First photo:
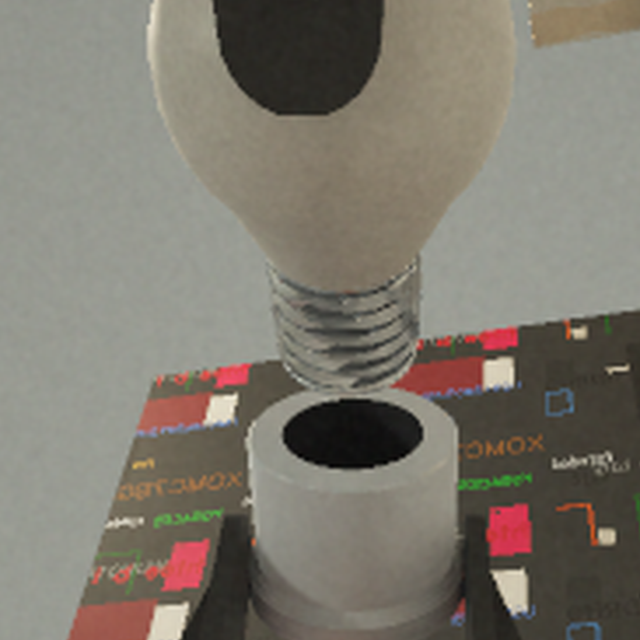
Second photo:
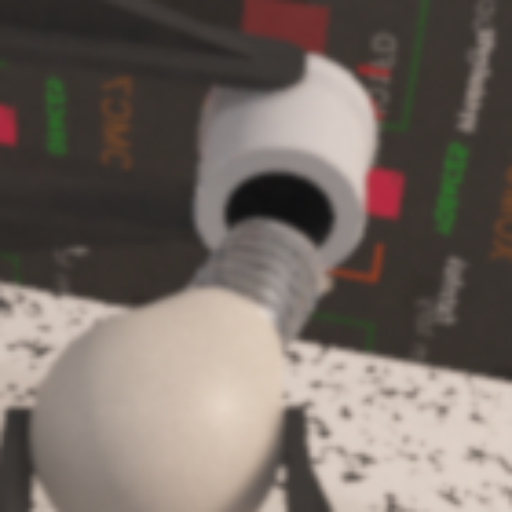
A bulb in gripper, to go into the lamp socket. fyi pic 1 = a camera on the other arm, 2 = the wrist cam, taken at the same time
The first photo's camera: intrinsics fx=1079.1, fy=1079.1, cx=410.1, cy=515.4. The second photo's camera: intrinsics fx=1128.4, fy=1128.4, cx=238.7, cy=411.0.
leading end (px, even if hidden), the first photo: (348, 347)
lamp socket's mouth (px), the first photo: (353, 432)
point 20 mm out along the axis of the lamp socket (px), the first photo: (348, 280)
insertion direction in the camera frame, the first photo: [-0.01, 0.82, 0.57]
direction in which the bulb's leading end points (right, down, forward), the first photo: [-0.01, 0.57, 0.82]
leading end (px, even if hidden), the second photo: (274, 264)
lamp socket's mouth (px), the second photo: (279, 217)
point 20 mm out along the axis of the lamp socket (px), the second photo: (271, 303)
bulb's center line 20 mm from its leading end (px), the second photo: (215, 350)
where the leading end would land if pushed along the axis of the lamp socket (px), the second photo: (279, 215)
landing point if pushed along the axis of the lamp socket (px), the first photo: (351, 432)

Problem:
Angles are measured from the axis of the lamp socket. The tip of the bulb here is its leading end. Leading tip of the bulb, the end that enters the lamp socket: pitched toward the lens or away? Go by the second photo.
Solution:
Toward the lens

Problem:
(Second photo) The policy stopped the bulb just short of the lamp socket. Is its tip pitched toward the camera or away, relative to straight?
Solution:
Its tip is pitched toward the camera.

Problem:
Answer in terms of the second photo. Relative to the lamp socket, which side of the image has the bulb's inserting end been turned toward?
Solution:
Right

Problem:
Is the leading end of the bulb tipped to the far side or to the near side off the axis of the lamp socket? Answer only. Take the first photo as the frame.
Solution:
far side
